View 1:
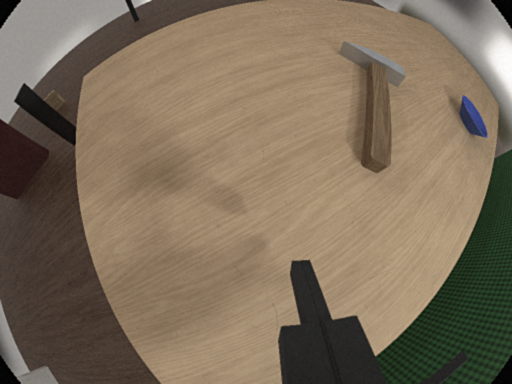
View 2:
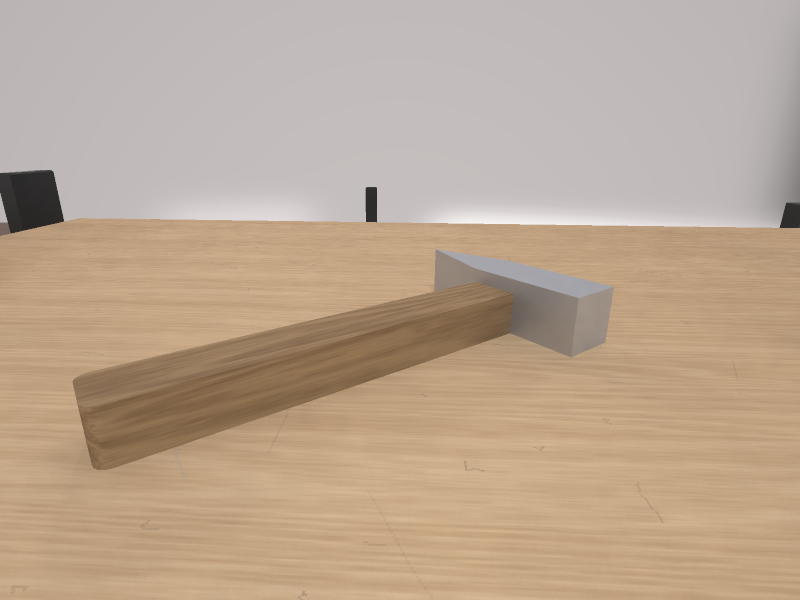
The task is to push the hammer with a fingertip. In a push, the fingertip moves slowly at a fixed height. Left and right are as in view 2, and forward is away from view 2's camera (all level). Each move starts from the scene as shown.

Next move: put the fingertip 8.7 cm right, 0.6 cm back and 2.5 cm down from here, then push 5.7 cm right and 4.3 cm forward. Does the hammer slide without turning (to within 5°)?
Yes.

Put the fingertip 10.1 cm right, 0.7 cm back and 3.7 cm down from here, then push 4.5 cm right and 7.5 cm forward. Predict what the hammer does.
It slides, and turns clockwise by about 10° (seen from above).

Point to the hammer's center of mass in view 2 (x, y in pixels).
(503, 301)

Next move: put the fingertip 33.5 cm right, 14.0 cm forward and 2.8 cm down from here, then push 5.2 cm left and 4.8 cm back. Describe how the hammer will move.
It slides, and turns clockwise by about 35° (seen from above).

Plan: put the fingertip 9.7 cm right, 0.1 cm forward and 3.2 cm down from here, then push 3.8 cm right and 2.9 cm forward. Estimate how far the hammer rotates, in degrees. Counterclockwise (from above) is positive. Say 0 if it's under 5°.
0

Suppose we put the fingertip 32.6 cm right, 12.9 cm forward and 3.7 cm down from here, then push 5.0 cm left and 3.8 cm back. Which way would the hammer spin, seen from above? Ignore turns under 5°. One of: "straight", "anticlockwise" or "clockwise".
clockwise

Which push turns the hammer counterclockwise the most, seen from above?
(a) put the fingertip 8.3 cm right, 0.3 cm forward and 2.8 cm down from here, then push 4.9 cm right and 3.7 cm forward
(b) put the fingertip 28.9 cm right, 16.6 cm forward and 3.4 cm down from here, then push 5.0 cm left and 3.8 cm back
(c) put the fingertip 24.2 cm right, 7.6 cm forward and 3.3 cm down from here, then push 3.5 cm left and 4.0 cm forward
(b)

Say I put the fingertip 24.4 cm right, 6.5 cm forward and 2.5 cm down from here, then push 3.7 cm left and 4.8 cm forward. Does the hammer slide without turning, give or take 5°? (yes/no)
no
